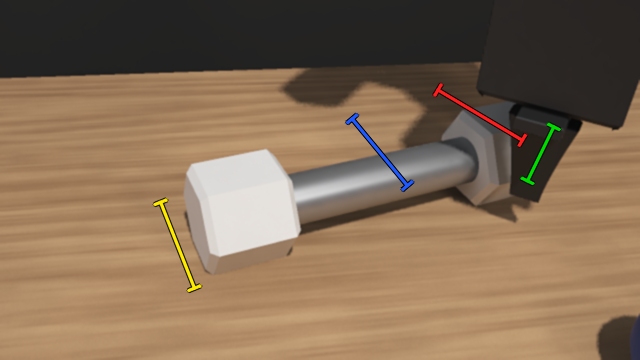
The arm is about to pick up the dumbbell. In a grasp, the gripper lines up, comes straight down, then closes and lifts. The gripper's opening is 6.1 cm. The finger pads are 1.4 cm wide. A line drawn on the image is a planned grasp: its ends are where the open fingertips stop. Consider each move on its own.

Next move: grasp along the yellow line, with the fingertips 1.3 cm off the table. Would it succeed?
No.

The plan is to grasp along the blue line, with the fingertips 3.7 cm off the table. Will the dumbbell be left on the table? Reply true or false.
true
